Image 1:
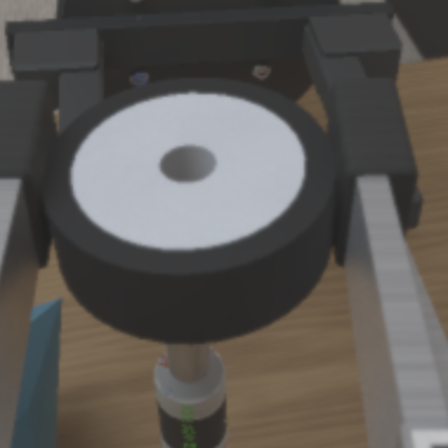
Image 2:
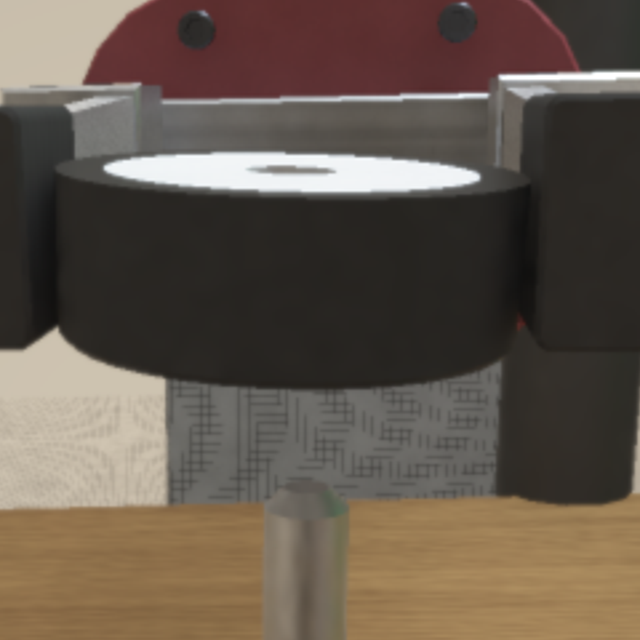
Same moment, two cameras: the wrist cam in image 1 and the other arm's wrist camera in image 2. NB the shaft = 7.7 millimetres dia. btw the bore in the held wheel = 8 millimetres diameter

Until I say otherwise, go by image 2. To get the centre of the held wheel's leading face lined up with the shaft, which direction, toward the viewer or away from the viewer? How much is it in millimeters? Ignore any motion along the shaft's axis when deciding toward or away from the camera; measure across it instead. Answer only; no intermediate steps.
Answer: toward, 6 mm
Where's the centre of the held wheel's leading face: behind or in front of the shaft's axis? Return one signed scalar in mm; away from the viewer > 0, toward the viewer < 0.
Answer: 6
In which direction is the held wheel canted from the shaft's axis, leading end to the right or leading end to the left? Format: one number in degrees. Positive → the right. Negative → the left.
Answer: -1
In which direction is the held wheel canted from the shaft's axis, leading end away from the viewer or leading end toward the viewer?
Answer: away
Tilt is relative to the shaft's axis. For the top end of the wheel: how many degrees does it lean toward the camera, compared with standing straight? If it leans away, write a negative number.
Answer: +2°
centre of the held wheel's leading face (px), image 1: x=194, y=236
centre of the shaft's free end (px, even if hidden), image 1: x=182, y=263
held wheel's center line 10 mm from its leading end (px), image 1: x=190, y=187
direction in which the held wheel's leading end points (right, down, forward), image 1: [0.06, 0.77, 0.64]
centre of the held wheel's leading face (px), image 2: x=285, y=335
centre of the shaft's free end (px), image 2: x=306, y=487
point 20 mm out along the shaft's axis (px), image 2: x=310, y=260
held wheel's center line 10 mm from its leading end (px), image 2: x=289, y=223
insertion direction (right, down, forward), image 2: [0.00, 0.95, 0.31]
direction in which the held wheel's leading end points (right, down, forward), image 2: [-0.02, 0.94, 0.33]
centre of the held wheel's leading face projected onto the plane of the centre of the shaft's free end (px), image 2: x=283, y=468
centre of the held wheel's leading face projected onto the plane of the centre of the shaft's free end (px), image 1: x=197, y=290
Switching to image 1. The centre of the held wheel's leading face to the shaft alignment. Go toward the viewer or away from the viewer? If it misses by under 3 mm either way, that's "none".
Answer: away
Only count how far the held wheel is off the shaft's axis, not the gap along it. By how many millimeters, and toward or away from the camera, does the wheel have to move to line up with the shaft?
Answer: 6 mm away from the camera.
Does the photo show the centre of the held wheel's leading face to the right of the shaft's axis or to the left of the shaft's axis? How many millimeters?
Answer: right, 2 mm
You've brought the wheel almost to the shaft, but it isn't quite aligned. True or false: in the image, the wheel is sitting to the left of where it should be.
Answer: False
